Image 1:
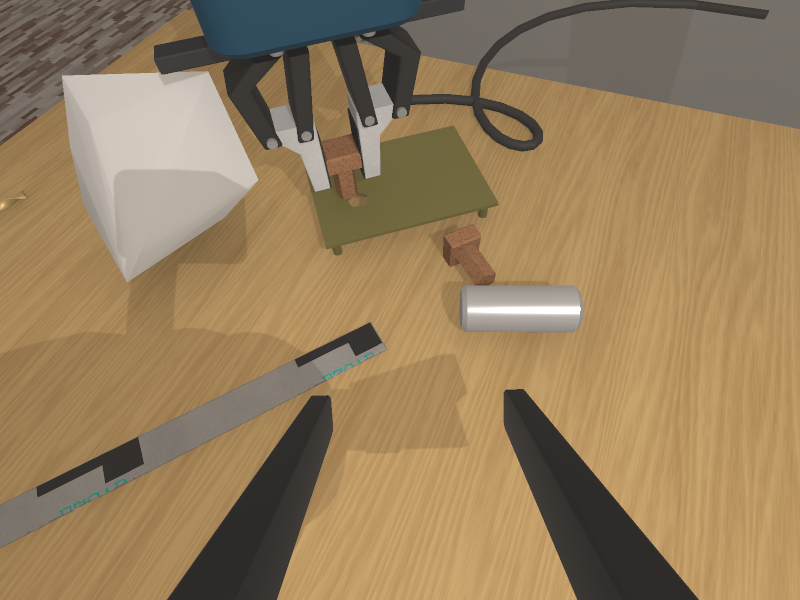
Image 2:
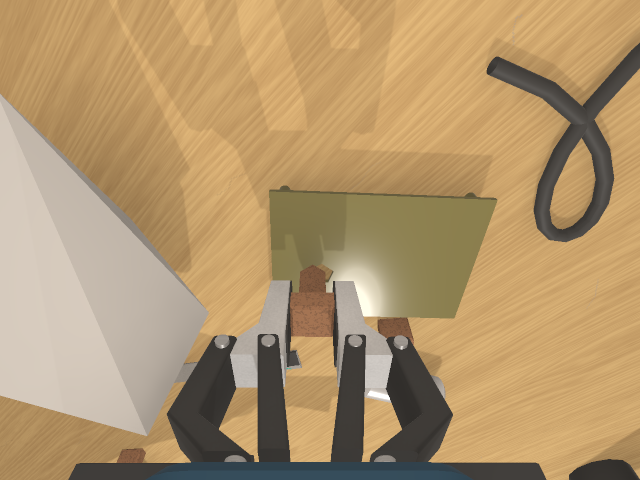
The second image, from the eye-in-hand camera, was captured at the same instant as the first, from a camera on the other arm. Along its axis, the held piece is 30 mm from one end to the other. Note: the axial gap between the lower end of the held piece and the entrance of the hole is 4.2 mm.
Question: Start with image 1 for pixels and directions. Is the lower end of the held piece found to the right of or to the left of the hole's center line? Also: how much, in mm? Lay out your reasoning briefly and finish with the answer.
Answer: Tip at (347, 192), hole at (357, 199)
Gap along the axis ≈ 4.2 mm
Pushed straight in, it lands at (349, 197)
Its miss has a component of 7.9 px to the left
Scale that way ≈ 1.83 px/mm
Offset = 7.9 / 1.83 = 4.3 mm
=> Left, 4.3 mm
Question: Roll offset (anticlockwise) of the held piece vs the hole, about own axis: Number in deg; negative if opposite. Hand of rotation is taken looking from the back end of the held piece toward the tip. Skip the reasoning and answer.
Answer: +1
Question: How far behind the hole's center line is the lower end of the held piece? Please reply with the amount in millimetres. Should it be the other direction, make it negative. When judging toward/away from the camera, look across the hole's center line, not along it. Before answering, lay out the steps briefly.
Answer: Image 1: tip at (347, 192), hole at (357, 199)
Image 2: tip at (312, 274), hole at (321, 274)
Let g be the gap along the axis, d the offset away from image 1's camera, and s the offset to the right in image 1
s ≈ -4.3 mm
In image 1 it looks 4.6 mm out along the axis: 0.72 g + 0.7 d + 0.01 s = 4.6
In image 2 it looks 0.3 mm out along the axis: 0.63 g - 0.76 d + 0.12 s = 0.3
Solving: g = 4.1 mm, d = 2.4 mm
=> +2.4
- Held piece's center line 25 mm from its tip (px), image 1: (340, 154)
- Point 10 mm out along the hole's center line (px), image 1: (354, 185)
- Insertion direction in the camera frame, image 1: [0.05, 0.54, 0.84]
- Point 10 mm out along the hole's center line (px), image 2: (321, 288)
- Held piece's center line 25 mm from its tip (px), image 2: (312, 314)
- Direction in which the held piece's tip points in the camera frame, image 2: [-0.01, -0.56, 0.83]
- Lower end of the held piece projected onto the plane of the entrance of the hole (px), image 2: (312, 269)
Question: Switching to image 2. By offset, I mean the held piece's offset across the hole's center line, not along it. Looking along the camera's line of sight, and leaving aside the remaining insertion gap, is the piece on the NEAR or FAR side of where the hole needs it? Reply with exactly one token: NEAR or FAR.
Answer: NEAR
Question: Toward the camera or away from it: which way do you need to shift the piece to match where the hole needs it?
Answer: Away
